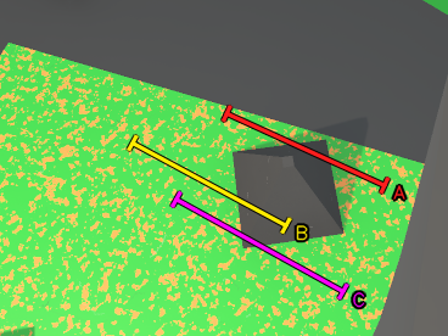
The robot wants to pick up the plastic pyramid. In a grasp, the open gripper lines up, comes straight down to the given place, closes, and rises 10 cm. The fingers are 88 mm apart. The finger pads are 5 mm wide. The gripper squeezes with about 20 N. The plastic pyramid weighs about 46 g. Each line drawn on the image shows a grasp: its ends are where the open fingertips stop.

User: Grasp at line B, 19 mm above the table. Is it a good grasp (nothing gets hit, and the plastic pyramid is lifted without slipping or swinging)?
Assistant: No.
